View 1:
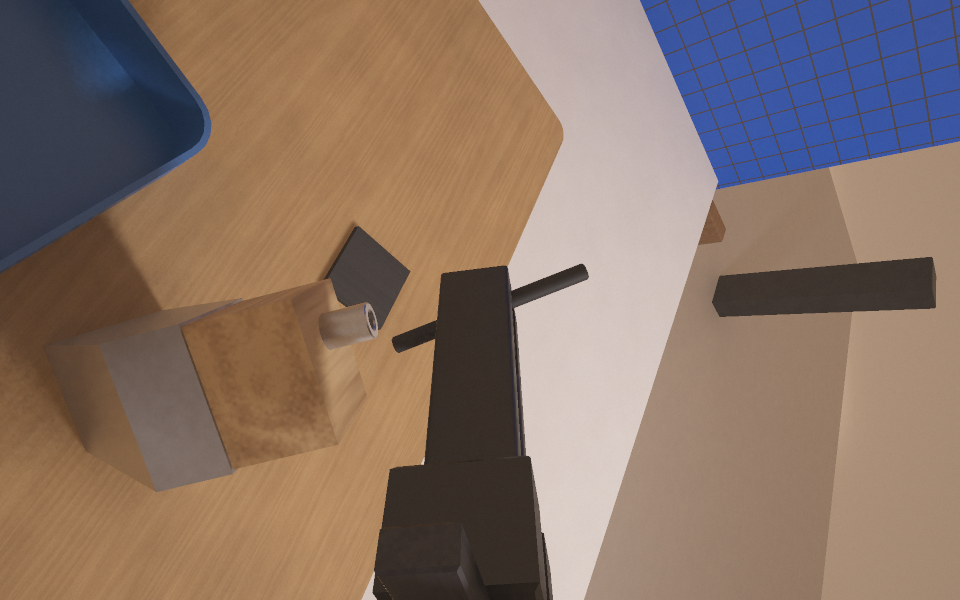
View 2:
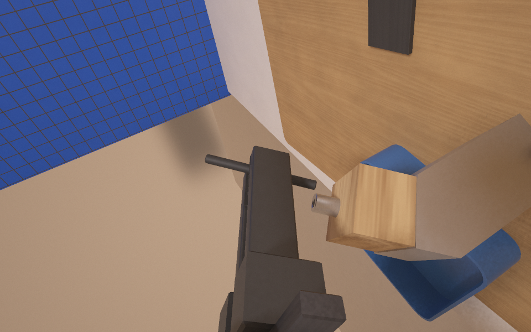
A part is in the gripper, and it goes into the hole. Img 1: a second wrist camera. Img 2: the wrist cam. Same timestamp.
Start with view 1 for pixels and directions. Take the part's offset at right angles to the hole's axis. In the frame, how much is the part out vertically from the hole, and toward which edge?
8.8 mm, toward the bottom edge
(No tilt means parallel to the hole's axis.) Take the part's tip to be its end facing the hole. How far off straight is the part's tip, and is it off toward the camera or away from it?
2°, toward the camera
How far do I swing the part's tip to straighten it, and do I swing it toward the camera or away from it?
2°, away from the camera
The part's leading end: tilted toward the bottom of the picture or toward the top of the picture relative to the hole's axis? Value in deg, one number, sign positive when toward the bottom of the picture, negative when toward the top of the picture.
7
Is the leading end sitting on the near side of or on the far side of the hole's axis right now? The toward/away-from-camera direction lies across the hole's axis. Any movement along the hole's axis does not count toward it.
Far side
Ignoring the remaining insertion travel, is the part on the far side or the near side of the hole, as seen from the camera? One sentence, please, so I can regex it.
It is on the far side.
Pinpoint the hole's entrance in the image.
(372, 320)
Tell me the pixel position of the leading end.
(394, 345)
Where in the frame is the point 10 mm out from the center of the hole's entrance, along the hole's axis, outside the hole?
(405, 311)
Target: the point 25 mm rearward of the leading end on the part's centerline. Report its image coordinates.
(472, 315)
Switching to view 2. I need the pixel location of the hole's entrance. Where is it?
(313, 202)
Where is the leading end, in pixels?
(315, 185)
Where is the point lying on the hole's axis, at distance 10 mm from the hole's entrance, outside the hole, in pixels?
(296, 198)
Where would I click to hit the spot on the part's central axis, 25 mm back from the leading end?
(270, 174)
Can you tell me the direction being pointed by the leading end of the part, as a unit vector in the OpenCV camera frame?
[0.97, 0.24, -0.08]
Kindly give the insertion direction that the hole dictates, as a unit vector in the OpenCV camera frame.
[0.97, 0.23, 0.05]
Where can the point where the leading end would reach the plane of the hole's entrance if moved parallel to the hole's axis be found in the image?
(320, 186)
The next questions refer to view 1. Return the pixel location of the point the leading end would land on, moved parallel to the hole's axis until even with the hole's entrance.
(386, 347)
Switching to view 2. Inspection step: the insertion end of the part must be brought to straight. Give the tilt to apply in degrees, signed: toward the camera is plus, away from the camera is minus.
-7°
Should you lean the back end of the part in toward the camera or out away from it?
toward
